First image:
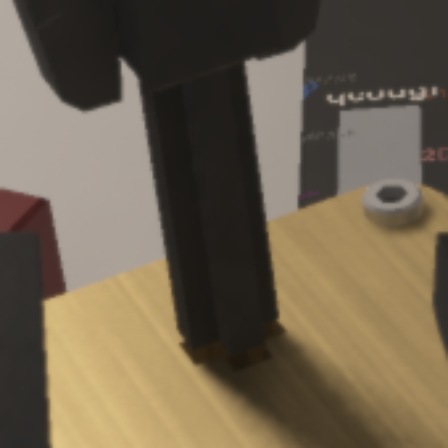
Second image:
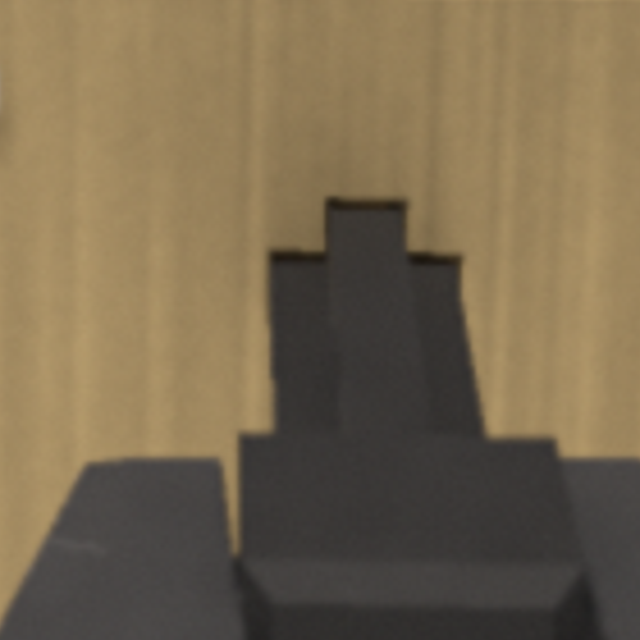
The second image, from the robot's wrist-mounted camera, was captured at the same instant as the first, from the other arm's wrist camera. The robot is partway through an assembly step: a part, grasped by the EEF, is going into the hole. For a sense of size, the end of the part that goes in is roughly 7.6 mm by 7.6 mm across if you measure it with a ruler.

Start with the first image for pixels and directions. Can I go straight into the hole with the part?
Yes. It's lined up and straight, so push it straight in.
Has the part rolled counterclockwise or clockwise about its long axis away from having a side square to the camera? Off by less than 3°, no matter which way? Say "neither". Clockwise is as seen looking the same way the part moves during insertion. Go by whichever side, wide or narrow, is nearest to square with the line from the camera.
Counterclockwise
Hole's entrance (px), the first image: (232, 337)
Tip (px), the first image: (228, 324)
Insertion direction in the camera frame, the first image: [0.17, 0.85, 0.49]
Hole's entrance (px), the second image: (364, 289)
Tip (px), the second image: (362, 296)
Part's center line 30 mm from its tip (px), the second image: (396, 615)
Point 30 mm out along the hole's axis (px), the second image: (393, 604)
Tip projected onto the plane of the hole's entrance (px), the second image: (361, 286)
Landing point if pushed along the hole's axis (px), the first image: (230, 337)
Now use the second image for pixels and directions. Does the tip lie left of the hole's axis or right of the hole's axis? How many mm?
Left, 0.1 mm
